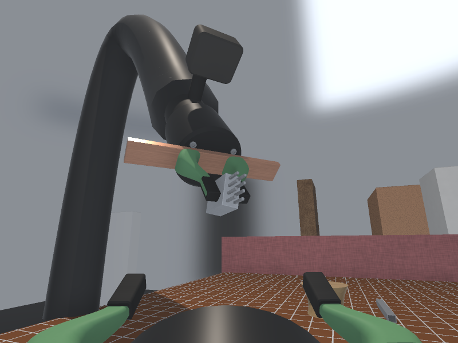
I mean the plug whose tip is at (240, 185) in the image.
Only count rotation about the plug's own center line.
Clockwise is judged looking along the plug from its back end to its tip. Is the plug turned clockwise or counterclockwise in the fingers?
Counterclockwise

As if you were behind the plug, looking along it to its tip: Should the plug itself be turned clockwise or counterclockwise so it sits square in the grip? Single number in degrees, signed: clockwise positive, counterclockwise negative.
+9.8
